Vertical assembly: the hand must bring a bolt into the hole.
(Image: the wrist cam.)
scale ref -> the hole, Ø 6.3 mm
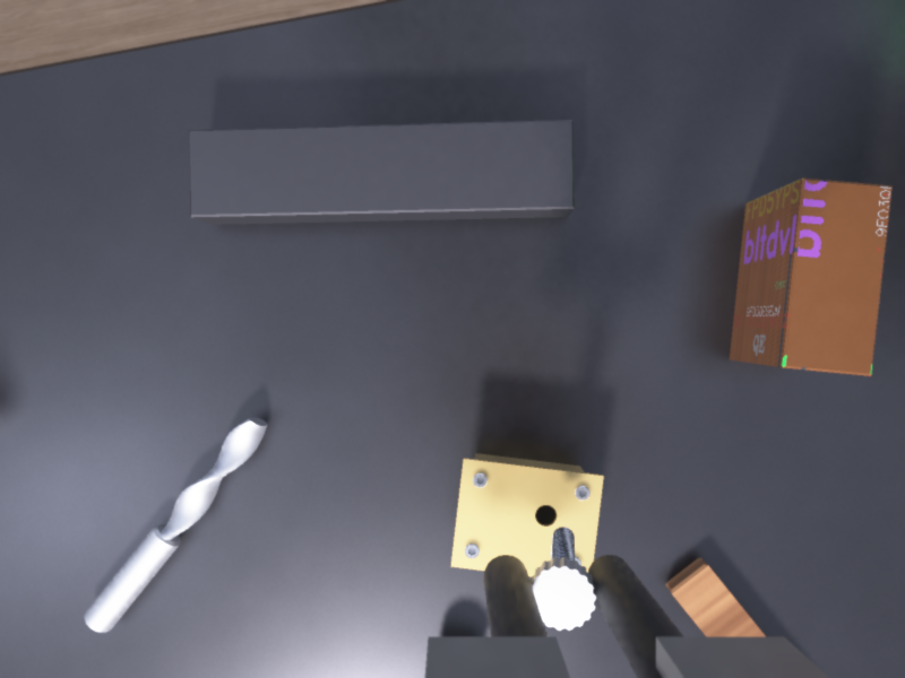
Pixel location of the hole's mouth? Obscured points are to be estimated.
[546, 515]
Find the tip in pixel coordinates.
[563, 536]
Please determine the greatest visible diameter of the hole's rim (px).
22 px
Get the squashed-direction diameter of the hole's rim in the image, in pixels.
21 px
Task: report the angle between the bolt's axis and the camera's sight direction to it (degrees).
20 deg
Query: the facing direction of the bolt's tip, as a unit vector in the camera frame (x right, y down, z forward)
[0.16, -0.09, 0.98]
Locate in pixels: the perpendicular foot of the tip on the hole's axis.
[550, 529]
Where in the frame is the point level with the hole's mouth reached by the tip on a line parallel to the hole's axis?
[557, 522]
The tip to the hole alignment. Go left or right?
left
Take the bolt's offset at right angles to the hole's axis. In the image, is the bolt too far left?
No
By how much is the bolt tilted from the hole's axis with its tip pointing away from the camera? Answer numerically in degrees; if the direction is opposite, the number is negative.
-1
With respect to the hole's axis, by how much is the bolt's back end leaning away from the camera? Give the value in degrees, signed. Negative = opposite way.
1
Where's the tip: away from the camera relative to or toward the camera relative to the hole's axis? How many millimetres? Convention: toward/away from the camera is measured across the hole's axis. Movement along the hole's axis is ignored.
away, 2.8 mm
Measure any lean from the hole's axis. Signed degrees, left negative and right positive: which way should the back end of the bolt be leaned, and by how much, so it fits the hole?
+8°
